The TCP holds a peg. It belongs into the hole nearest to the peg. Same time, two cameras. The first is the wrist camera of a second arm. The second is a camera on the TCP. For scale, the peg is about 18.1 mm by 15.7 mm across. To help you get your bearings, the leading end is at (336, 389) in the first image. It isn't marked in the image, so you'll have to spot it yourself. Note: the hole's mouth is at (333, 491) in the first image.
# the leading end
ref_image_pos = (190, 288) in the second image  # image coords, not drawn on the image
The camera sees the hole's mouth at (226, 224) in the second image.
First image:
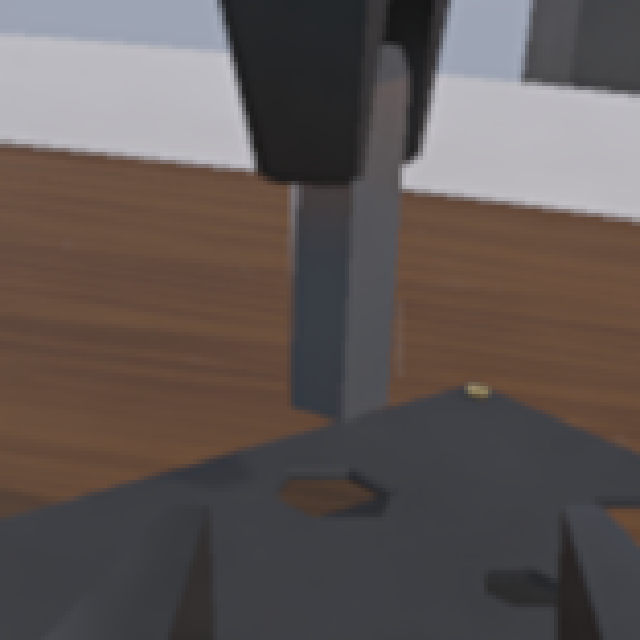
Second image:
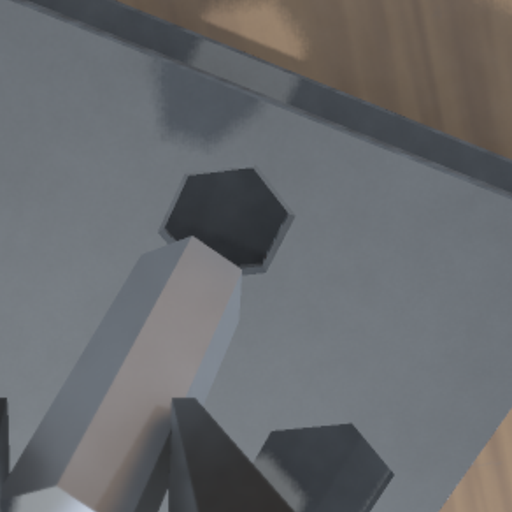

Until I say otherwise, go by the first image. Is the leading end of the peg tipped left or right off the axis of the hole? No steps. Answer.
right
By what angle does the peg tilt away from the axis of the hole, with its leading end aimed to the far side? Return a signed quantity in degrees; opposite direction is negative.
15
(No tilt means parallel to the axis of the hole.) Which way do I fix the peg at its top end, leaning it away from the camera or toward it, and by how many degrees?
Away from the camera, 15°
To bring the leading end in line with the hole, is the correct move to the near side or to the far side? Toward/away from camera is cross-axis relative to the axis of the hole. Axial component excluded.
far side
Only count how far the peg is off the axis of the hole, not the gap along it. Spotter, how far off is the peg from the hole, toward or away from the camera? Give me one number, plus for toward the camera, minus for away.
+6 mm
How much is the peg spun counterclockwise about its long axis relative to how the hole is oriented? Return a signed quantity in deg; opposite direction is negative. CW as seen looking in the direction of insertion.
21
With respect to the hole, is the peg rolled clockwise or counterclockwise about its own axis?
counterclockwise
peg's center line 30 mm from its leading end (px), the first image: (343, 232)
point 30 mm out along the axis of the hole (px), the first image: (352, 326)
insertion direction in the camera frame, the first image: [-0.11, 0.92, 0.37]
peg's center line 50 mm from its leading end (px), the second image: (85, 495)
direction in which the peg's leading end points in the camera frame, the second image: [0.32, -0.53, 0.78]
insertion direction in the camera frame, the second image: [0.06, -0.52, 0.85]
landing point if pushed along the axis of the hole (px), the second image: (188, 228)
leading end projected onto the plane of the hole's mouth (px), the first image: (323, 505)
